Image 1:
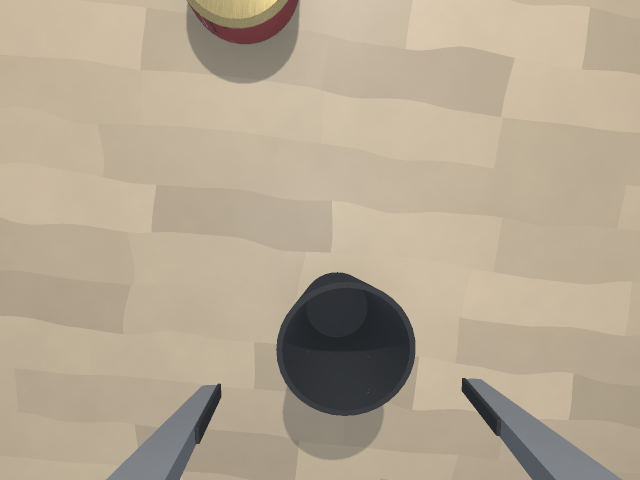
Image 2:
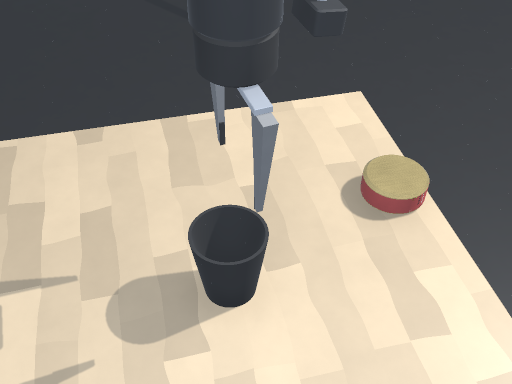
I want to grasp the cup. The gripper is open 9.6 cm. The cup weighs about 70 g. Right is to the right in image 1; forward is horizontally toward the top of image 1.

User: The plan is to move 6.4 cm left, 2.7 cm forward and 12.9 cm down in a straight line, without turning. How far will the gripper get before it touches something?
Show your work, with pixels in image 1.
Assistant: Path of the gripper's tip: (342, 387) to (243, 263)
Height above the table: 16.0 cm to 3.1 cm
After 9.3 cm, a finger hits the cup at (355, 287).
Answer: About 9.3 cm
